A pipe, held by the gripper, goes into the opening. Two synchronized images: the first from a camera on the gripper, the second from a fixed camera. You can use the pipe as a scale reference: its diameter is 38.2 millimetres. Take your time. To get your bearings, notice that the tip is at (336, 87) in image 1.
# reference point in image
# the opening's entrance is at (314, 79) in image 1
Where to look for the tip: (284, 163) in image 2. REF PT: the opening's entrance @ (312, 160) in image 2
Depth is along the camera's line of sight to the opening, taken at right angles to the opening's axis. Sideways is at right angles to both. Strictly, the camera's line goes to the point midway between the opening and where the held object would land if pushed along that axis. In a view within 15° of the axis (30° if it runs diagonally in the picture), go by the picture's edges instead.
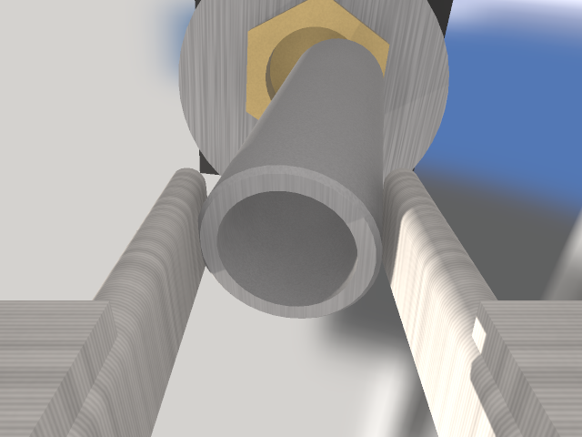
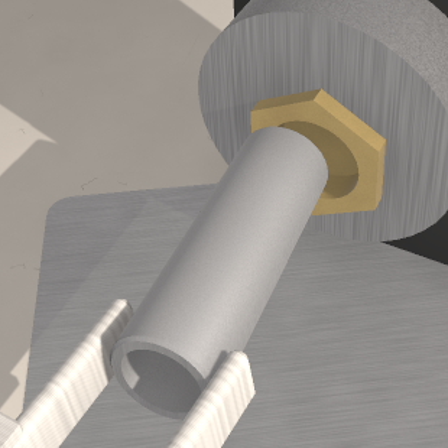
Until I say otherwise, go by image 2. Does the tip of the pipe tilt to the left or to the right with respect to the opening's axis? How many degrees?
3° left
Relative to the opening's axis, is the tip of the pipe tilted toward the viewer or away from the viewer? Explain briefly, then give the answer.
If it were straight, the pipe would be seen about 50° from end-on
It's seen about 45° from end-on
Its back end leans 50 - 45 = 5° toward the viewer, so its tip points away from the viewer
Answer: Away
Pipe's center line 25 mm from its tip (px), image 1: (330, 107)
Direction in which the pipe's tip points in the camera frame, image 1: [0.17, -0.53, 0.83]
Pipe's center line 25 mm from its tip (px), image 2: (262, 203)
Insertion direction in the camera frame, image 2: [0.42, -0.52, 0.74]
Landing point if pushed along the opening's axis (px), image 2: (292, 152)
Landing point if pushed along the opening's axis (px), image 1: (336, 83)
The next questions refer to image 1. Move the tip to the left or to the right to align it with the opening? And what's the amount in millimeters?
9.5 mm left
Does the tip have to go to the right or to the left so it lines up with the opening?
Left
